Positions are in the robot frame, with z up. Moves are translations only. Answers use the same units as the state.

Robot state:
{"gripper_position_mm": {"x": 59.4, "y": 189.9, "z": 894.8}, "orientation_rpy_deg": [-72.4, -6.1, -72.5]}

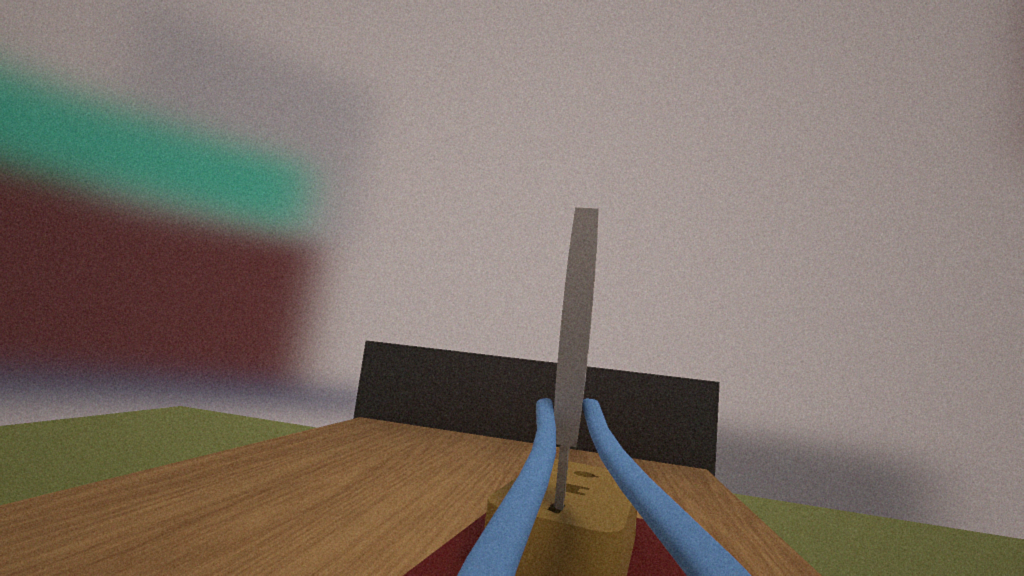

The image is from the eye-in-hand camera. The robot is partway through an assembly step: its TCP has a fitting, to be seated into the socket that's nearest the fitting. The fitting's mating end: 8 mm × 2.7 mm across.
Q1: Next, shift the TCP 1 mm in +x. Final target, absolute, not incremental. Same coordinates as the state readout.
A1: {"x": 60.4, "y": 189.9, "z": 894.8}
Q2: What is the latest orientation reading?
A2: [-72.4, -6.1, -72.5]
